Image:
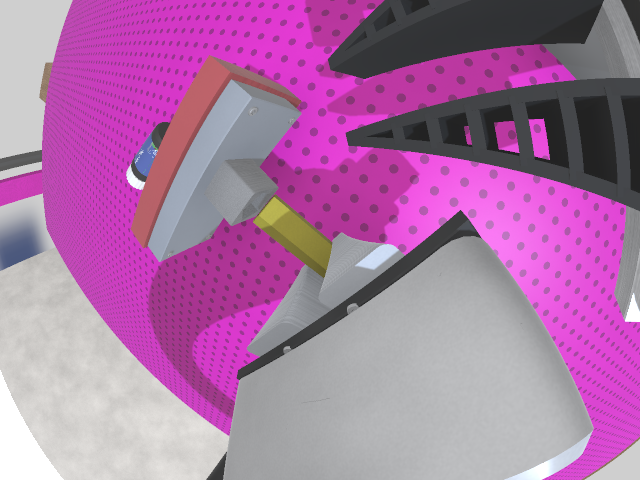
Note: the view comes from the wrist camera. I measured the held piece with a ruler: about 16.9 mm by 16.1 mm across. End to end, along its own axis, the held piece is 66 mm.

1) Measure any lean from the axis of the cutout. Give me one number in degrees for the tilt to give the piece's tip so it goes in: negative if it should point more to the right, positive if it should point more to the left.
-8°

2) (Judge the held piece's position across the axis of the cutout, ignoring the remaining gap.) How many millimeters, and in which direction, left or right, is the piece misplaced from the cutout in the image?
2.7 mm, right

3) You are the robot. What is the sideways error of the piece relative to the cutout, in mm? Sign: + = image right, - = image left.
+2.7 mm

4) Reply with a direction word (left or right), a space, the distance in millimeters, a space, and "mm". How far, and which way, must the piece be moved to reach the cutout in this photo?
left 2.7 mm

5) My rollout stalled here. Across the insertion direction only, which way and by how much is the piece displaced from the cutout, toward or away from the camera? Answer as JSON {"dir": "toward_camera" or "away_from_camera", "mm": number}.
{"dir": "toward_camera", "mm": 3.9}

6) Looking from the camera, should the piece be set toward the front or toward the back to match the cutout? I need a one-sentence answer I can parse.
It should be set toward the back.

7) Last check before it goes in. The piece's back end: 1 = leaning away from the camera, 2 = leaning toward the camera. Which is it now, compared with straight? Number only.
1

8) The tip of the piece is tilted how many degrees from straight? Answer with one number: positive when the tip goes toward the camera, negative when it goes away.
+17°
